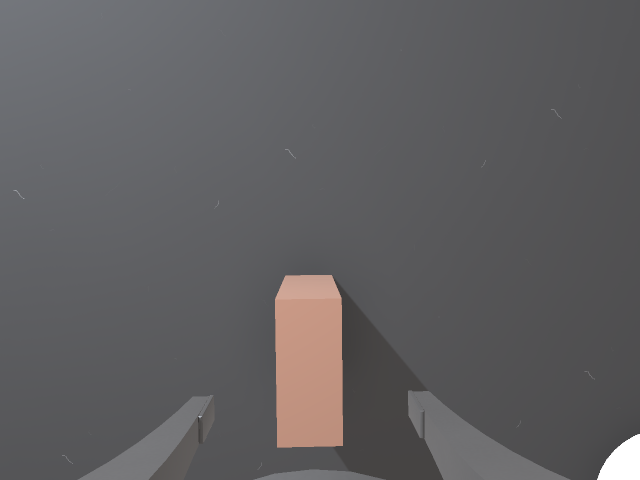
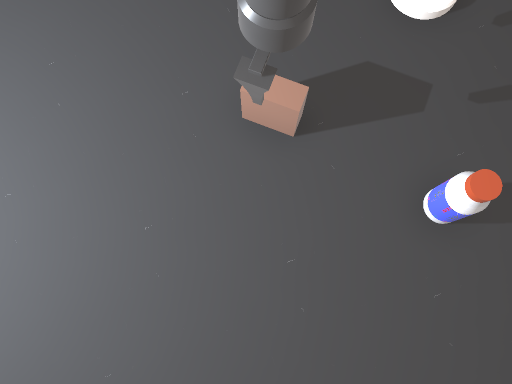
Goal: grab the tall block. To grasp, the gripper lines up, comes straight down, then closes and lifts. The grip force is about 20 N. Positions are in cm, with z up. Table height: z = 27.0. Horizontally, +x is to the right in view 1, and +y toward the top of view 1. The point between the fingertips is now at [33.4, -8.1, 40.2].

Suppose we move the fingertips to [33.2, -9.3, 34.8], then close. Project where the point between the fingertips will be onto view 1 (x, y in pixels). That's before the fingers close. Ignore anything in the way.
[307, 384]

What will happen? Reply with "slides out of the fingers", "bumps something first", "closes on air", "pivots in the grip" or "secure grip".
secure grip

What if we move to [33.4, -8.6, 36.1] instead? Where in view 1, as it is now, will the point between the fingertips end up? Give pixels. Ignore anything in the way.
[311, 379]

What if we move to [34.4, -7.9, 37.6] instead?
[336, 373]

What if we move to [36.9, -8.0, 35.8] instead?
[392, 360]

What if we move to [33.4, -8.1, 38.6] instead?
[311, 387]

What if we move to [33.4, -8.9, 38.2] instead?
[311, 405]

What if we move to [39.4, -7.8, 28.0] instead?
[409, 318]

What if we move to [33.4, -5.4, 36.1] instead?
[311, 302]

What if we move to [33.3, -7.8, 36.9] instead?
[308, 364]
